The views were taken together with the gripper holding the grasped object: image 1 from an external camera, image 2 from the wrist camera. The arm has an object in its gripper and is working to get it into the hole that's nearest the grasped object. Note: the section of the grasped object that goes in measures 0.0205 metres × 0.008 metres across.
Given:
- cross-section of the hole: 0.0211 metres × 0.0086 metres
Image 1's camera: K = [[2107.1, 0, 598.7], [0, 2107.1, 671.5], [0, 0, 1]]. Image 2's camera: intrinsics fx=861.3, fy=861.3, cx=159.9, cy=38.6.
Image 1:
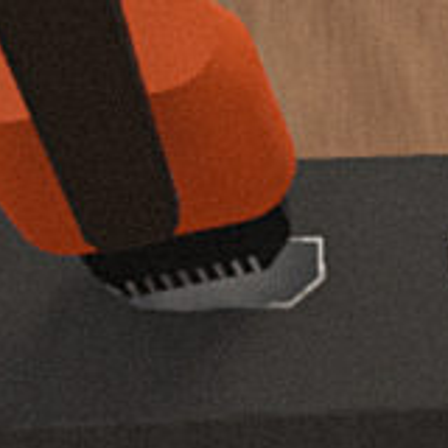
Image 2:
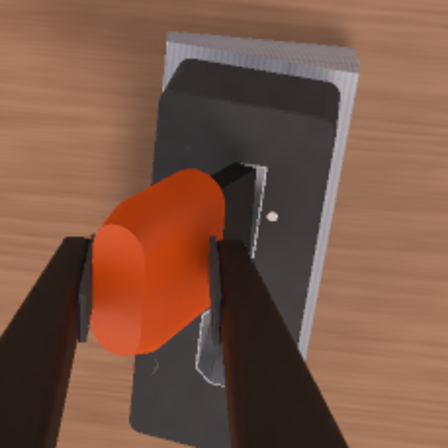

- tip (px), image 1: [192, 248]
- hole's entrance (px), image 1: [216, 275]
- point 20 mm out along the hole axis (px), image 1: [196, 128]
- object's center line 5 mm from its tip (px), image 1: [181, 228]
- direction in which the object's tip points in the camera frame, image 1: [0.04, 0.20, 0.98]
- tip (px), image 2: [235, 211]
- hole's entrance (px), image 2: [238, 208]
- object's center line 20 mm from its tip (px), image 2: [183, 246]
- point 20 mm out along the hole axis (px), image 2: [221, 266]
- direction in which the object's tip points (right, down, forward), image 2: [0.54, -0.15, 0.83]
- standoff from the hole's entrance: 4.2 mm
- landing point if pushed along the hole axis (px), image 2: [238, 200]
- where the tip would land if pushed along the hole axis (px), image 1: [196, 277]
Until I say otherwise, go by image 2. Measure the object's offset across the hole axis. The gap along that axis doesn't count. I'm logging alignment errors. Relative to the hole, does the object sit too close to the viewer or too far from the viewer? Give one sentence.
It sits too close to the viewer.
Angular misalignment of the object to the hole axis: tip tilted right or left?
right
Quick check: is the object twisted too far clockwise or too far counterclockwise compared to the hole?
counterclockwise
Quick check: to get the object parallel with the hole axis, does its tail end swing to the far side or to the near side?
far side
